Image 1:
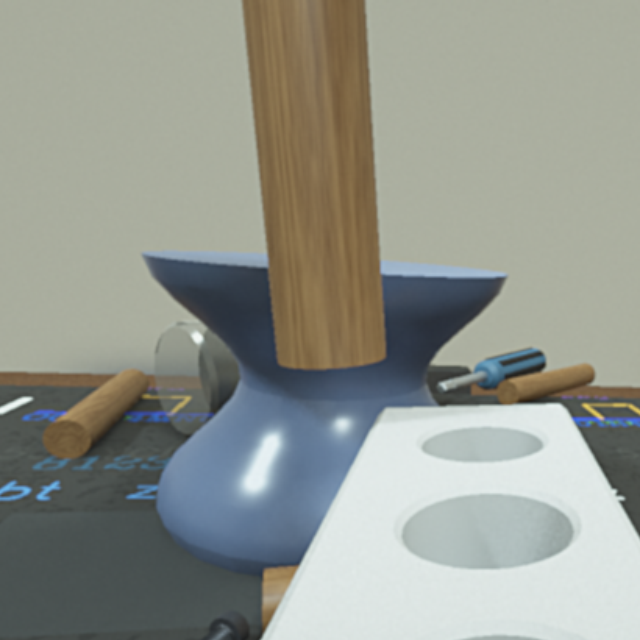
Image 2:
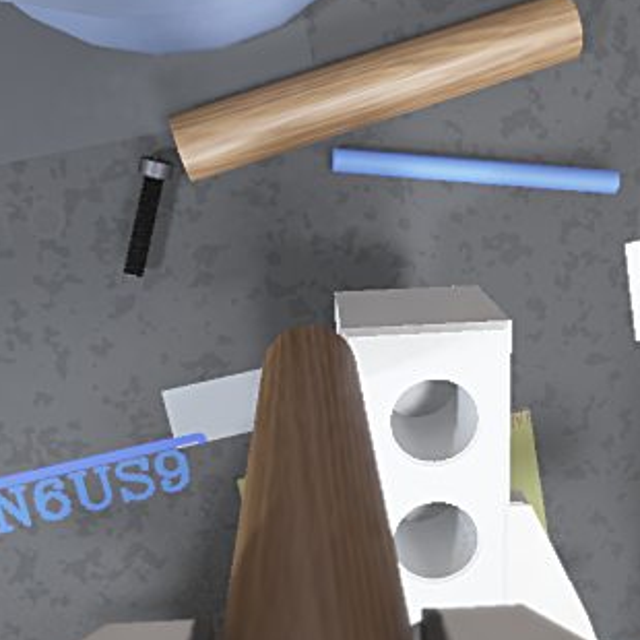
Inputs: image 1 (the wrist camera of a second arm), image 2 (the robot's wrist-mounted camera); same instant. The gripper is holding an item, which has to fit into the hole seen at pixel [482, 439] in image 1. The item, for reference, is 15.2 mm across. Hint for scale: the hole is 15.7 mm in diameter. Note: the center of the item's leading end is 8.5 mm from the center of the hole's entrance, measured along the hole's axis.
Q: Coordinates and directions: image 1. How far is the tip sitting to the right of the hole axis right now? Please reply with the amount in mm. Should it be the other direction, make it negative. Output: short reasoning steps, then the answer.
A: Tip at [333, 358], hole at [482, 439]
Gap along the axis ≈ 8.5 mm
Pushed straight in, it lands at [337, 414]
Its miss has a component of 142.9 px left
Scale that way ≈ 7.29 px/mm
Offset = 142.9 / 7.29 = 19.6 mm
Answer: -19.6
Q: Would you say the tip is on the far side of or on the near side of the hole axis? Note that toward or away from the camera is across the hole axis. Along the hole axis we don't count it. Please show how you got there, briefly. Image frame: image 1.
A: Image 1: tip at [333, 358], hole at [482, 439]
Image 2: tip at [309, 370], hole at [435, 422]
Let g be the gap along the axis, d the offset away from image 1's camera, and s the offset to the right in image 1
s ≈ -19.6 mm
In image 1 it looks 12.2 mm out along the axis: 0.95 g + 0.31 d + 0.04 s = 12.2
In image 2 it looks -14.8 mm out along the axis: 0.41 g - 0.89 d + 0.21 s = -14.8
Solving: g = 8.5 mm, d = 15.9 mm
Answer: far side
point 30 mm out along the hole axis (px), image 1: [477, 194]
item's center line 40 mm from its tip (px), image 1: [309, 55]
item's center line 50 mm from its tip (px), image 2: [314, 535]
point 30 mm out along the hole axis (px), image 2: [470, 506]
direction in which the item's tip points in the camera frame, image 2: [-0.05, -0.23, 0.97]
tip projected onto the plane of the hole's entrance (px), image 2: [309, 354]
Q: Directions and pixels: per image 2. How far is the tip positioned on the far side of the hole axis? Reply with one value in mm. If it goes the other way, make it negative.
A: -17.5
